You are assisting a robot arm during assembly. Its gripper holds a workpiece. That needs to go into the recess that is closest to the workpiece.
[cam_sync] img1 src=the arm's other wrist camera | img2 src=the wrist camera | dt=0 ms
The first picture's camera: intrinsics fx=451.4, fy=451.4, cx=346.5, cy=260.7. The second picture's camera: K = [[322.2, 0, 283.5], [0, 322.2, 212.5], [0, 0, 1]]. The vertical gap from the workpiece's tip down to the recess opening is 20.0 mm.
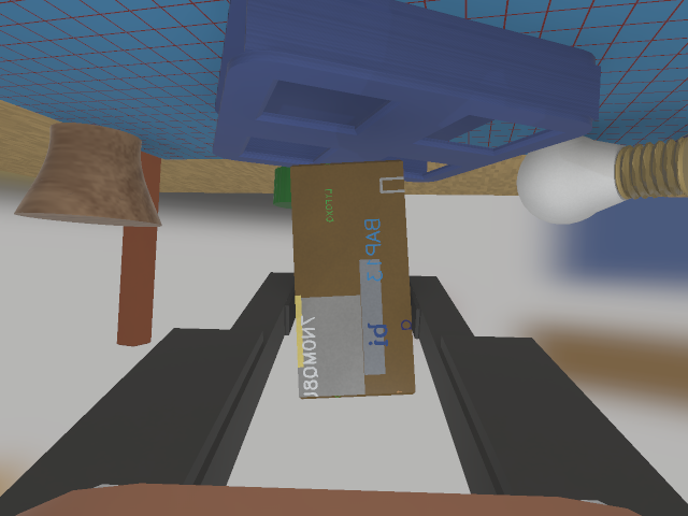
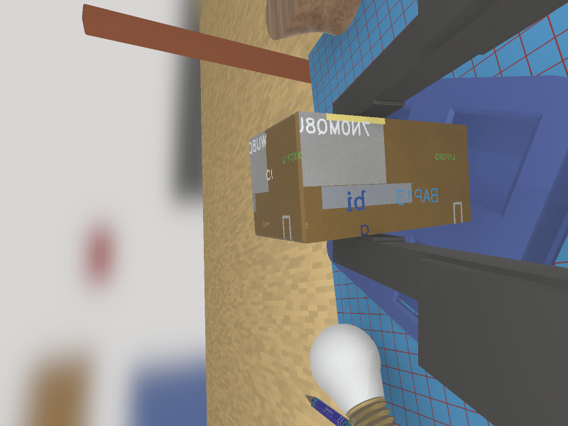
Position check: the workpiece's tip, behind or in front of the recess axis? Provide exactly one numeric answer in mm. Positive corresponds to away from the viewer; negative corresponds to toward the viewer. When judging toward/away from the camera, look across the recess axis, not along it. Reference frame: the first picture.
5
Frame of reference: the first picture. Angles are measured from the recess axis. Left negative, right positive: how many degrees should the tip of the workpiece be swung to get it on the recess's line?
6°
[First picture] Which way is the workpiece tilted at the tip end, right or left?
Left
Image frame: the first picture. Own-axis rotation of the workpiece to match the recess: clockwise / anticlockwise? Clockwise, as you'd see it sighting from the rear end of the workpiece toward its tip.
clockwise
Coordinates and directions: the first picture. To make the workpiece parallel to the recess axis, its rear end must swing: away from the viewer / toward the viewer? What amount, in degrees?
away, 4°
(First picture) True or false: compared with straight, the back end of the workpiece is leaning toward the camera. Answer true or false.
true
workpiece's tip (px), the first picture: (347, 175)
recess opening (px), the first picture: (322, 111)
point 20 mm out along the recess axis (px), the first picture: (319, 171)
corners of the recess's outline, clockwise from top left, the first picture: (279, 83), (393, 103), (354, 133), (261, 119)
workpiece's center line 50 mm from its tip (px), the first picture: (353, 321)
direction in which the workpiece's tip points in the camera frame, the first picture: [-0.05, -1.00, 0.06]
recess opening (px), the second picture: (474, 158)
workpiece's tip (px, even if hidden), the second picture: (429, 178)
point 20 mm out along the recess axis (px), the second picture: (440, 153)
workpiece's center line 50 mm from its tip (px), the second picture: (328, 181)
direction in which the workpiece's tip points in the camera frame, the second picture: [0.89, -0.07, 0.46]
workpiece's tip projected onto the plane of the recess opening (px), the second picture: (462, 181)
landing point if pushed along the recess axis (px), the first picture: (350, 118)
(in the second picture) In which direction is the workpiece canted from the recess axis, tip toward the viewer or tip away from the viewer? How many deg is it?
away, 4°
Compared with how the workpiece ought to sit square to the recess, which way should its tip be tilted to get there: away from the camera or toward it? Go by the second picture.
Toward it
